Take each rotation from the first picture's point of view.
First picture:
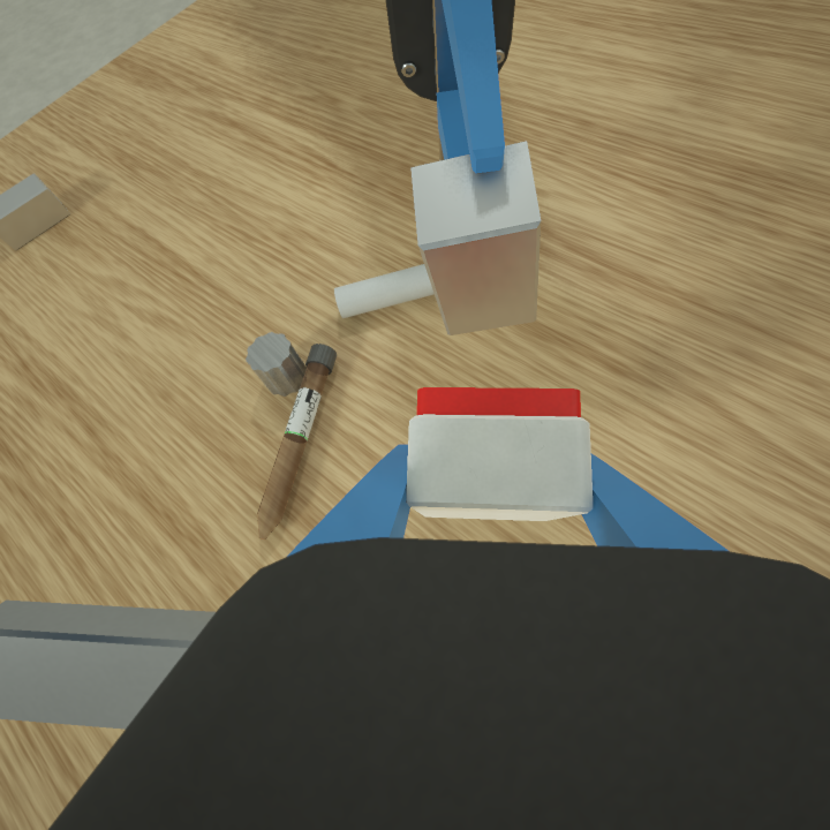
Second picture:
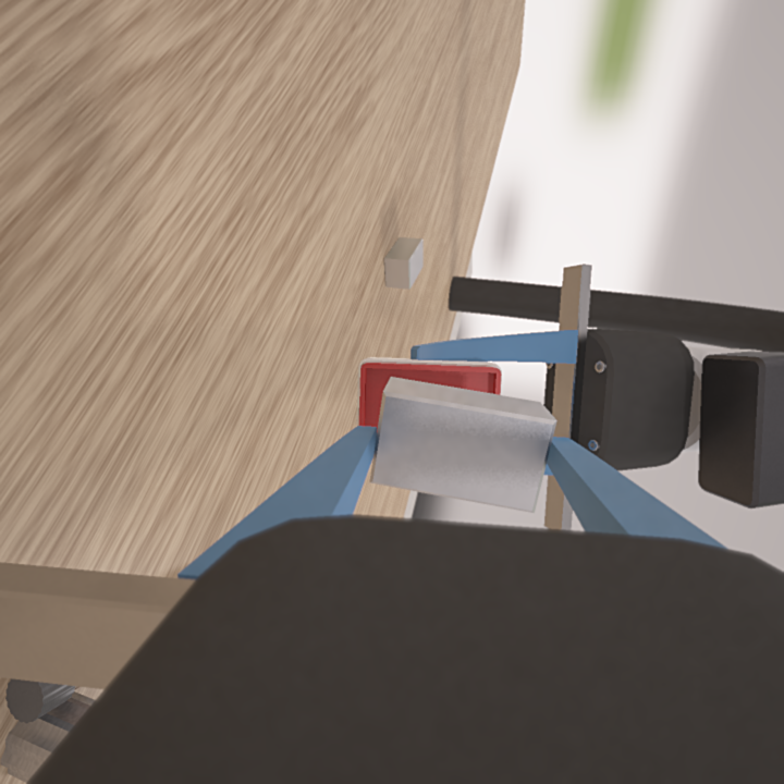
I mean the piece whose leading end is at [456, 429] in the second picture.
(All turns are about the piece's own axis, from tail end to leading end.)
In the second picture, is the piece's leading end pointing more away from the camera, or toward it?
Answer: Away
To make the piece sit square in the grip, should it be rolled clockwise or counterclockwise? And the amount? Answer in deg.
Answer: Clockwise, 7.0°
